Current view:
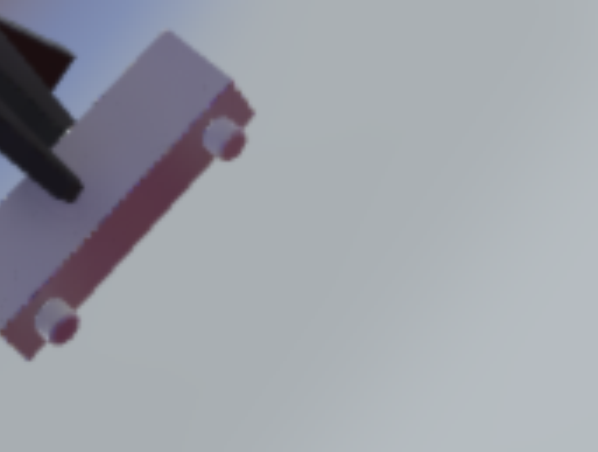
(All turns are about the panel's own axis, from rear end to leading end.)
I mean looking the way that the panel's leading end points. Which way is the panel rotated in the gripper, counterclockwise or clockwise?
counterclockwise
